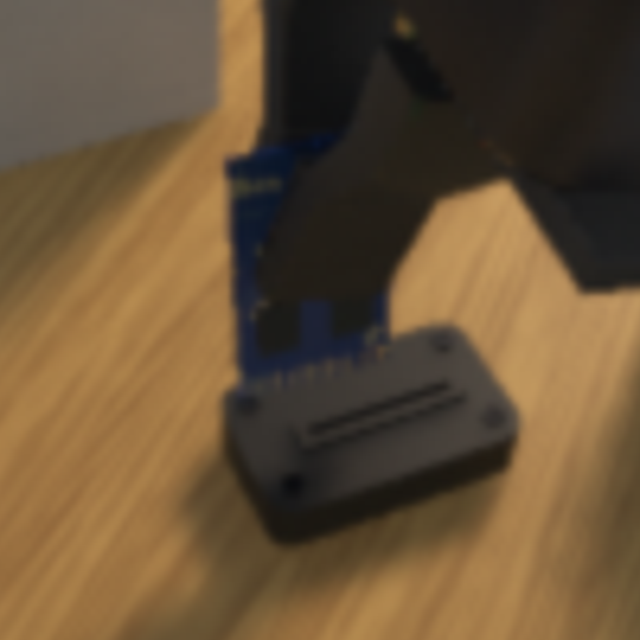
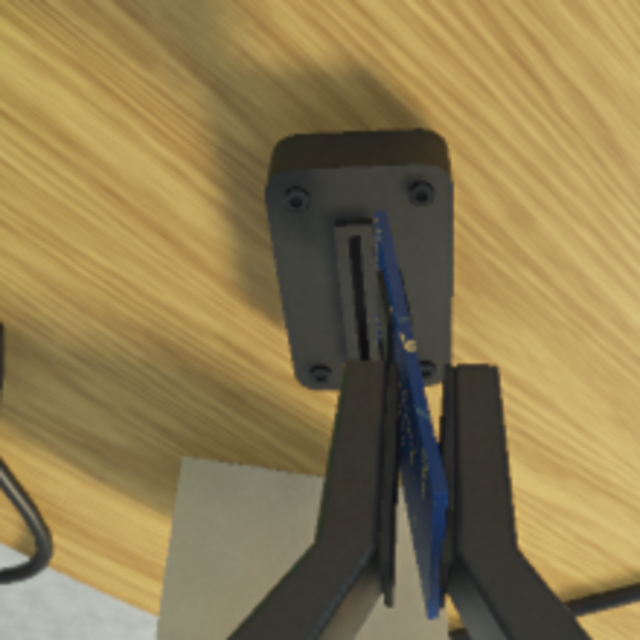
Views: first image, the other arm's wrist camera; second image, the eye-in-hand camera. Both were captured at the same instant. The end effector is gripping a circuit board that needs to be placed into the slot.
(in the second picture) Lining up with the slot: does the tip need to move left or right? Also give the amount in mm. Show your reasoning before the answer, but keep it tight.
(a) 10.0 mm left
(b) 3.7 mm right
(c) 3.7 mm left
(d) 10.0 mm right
Tip at x=381, y=284, slot at x=359, y=302
Gap along the axis ≈ 9.8 mm
Pushed straight in, it lands at x=380, y=247
Its miss has a component of 20.8 px right
Scale that way ≈ 5.62 px/mm
Offset = 20.8 / 5.62 = 3.7 mm
So: c

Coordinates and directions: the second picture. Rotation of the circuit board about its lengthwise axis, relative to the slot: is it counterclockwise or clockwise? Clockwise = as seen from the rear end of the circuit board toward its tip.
clockwise

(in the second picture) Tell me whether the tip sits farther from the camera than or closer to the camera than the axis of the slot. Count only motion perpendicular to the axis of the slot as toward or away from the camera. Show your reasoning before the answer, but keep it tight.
The second picture: tip at x=381, y=284, slot at x=359, y=302
The first picture: tip at x=313, y=377, slot at x=380, y=407
Let g be the gap along the axis, d the offset away from the second picture's camera, and s the offset to the right in the second picture
s ≈ 3.7 mm
In the second picture it looks -3.0 mm out along the axis: 0.66 g + 0.75 d - 0.01 s = -3.0
In the first picture it looks -12.9 mm across the axis (right is positive): 0.88 d - 0.47 s = -12.9
Solving: g = 9.9 mm, d = -12.7 mm
So: closer

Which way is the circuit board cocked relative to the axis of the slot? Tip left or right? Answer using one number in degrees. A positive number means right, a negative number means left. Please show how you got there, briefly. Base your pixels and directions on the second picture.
Tip at x=381, y=284
50 mm back along its center line: x=432, y=543
If it were straight, that would be at x=387, y=548
The difference has a component of 45.7 px right
At about 8.11 px/mm, that's 45.7 / 8.11 = 5.6 mm
Its rear end leans asin(5.6 / 50) = 6° that way, so its tip points left
So: -6
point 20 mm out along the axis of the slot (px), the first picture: x=389, y=338
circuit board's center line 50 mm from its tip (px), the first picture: x=313, y=155
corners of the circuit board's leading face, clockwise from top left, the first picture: x=236, y=395, x=385, y=353, x=389, y=359, x=239, y=401
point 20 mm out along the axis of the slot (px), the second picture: x=358, y=382
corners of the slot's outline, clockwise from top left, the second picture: x=347, y=236, x=360, y=236, x=370, y=360, x=359, y=360
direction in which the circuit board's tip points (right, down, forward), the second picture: [-0.20, -0.65, 0.74]
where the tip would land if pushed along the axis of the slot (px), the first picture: x=311, y=410
